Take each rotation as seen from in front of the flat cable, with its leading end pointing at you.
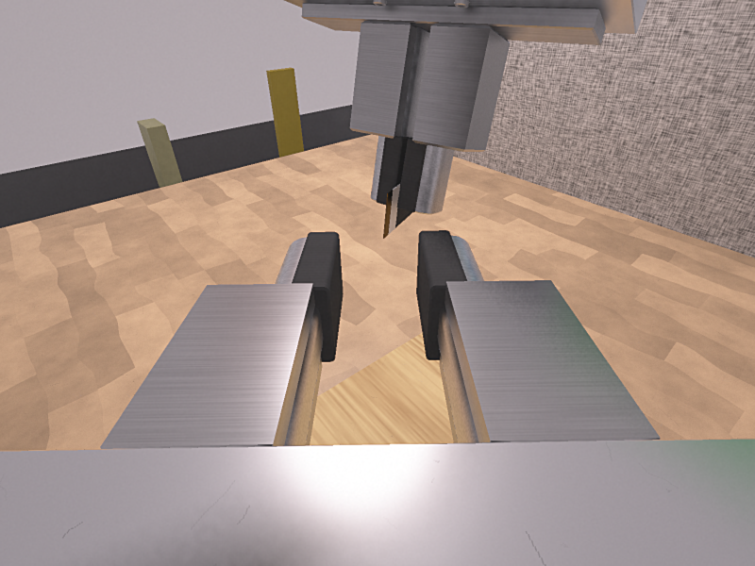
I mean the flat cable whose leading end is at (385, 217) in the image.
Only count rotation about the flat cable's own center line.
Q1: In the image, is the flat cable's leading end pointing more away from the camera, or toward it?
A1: Toward
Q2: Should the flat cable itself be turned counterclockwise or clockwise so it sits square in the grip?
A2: Counterclockwise
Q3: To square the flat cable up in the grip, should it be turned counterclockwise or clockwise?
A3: Counterclockwise
